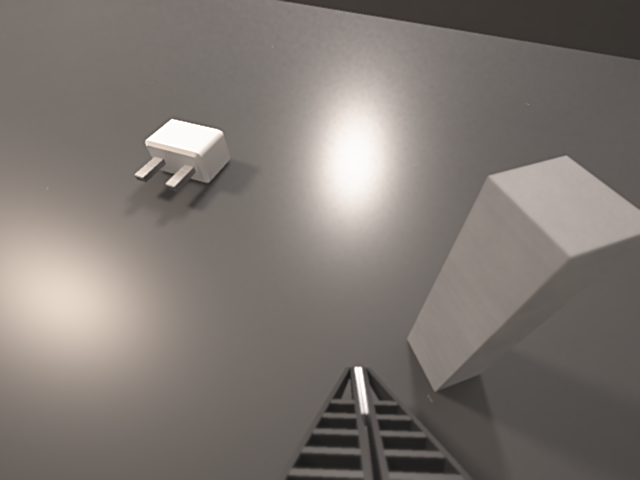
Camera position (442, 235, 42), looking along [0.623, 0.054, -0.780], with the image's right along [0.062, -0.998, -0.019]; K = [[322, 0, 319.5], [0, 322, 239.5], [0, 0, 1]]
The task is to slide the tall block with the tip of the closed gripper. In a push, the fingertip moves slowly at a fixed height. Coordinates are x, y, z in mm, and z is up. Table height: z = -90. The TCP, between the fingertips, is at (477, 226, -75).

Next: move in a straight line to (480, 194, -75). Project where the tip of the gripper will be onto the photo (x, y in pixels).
(449, 368)

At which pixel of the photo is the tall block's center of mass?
(483, 305)

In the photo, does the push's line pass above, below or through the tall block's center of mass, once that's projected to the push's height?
Below it

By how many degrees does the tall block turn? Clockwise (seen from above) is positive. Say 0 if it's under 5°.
-26

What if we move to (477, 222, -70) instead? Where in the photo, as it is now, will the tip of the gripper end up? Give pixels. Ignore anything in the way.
(372, 368)

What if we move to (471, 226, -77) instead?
(357, 392)
